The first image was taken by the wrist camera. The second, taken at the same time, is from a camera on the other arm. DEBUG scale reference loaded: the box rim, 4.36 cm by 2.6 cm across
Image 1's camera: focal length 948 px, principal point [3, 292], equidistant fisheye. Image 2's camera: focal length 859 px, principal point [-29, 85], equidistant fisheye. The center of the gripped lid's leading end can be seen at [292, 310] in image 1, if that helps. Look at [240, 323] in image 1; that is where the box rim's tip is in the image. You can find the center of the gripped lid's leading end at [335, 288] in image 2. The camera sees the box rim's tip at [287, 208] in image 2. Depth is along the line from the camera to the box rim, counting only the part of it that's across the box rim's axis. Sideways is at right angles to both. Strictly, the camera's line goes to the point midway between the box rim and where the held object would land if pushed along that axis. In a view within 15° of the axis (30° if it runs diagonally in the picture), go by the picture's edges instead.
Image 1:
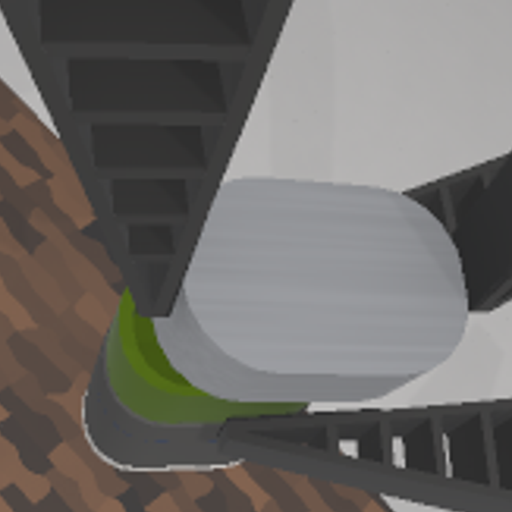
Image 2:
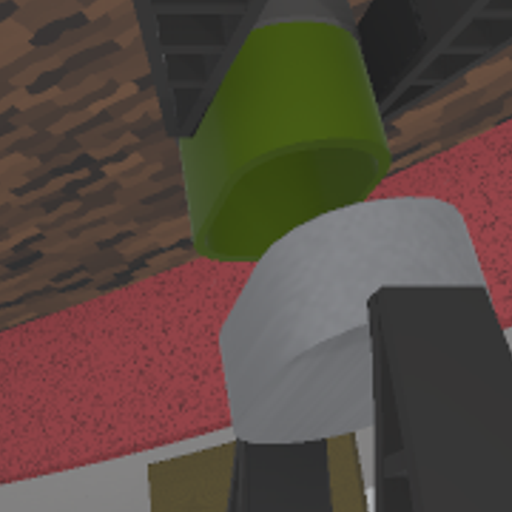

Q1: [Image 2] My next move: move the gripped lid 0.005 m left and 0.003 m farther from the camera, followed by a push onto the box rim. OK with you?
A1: Not yet. Tilt the gripped lid's back end 3.3° left and 6.3° farther from the camera, pivoting on its leading end. Then make that move, and guide it straight on.
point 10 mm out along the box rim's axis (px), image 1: [254, 303]
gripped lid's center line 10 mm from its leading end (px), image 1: [317, 288]
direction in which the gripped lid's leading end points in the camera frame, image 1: [-0.13, 0.35, 0.93]
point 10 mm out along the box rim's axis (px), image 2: [298, 267]
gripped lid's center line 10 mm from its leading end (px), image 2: [350, 350]
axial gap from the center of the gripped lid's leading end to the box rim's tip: 0.015 m
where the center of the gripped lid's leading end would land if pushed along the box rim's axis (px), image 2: [316, 194]
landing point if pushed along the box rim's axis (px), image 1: [267, 340]
